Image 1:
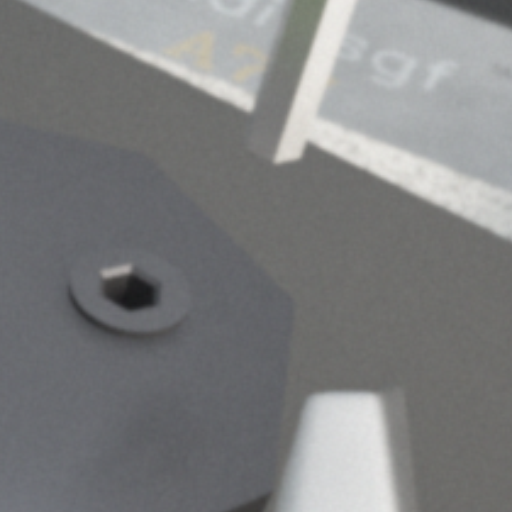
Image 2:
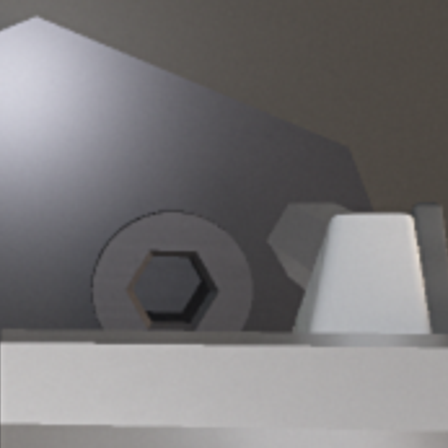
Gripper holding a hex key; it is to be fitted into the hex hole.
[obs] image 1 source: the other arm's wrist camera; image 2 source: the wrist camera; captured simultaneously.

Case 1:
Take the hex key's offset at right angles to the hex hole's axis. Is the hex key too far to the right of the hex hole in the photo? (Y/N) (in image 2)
Y

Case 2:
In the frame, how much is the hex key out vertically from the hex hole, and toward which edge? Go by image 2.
6.6 mm, toward the top edge

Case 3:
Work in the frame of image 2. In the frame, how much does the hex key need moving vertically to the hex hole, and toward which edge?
6.6 mm, toward the bottom edge
